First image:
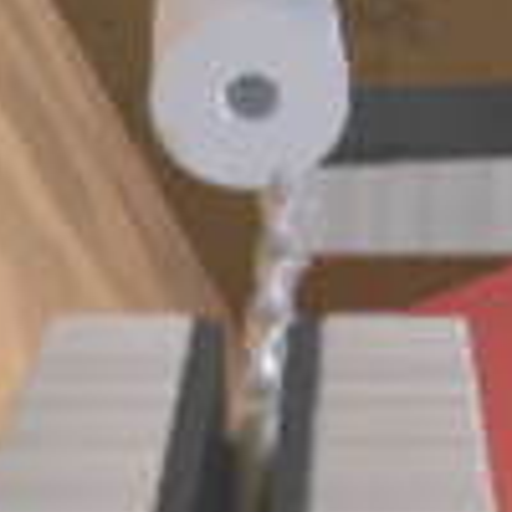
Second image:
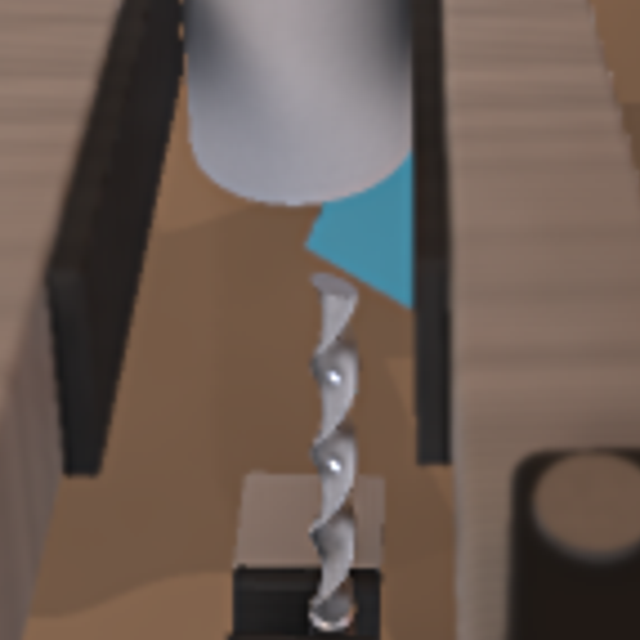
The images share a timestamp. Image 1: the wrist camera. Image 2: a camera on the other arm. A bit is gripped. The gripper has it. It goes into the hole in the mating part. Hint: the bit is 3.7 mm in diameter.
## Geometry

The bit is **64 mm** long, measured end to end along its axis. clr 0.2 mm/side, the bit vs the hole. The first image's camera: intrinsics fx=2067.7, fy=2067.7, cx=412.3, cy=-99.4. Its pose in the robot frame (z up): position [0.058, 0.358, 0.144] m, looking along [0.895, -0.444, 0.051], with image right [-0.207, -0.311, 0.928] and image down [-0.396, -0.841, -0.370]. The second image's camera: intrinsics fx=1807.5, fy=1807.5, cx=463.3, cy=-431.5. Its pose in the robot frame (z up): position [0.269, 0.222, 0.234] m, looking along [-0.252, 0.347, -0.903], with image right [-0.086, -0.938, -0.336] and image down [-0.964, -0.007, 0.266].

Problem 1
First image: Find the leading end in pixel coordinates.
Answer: (292, 184)
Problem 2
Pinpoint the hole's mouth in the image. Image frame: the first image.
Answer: (250, 99)
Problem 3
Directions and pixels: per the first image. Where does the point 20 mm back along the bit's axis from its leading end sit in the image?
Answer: (276, 312)
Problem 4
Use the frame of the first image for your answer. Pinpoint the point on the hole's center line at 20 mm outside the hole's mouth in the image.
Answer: (258, 218)
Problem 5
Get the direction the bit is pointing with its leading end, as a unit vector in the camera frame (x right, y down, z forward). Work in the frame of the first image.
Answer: [0.00, -0.29, 0.96]
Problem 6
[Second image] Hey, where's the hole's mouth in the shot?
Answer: (304, 128)
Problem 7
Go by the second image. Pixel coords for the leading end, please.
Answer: (334, 285)
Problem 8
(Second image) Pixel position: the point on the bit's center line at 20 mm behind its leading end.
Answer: (332, 476)
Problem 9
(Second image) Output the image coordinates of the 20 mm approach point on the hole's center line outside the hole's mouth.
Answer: (315, 352)
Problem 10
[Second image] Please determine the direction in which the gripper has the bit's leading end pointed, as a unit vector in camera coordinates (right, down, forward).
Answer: [0.04, -0.89, -0.45]
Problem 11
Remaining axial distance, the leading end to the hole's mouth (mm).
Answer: 11.3 mm
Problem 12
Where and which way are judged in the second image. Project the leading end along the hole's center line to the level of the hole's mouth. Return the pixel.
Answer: (328, 154)
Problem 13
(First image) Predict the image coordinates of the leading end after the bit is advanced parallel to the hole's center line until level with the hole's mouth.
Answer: (286, 119)
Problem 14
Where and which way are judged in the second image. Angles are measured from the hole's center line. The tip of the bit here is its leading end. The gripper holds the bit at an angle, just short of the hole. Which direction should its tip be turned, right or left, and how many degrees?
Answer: Left, 2 degrees
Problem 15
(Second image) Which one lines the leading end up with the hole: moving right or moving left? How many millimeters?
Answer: Left, 1.6 mm
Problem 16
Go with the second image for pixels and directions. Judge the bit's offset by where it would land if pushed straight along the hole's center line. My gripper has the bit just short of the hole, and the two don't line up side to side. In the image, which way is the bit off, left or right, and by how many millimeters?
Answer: Right, 1.6 mm
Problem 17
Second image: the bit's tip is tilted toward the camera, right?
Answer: yes
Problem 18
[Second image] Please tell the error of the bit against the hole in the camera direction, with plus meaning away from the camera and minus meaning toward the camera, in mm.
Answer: -3.0 mm
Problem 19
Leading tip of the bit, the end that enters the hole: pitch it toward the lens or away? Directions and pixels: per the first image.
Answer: Toward the lens
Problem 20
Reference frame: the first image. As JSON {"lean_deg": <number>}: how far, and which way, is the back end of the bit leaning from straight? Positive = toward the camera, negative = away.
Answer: {"lean_deg": 3}
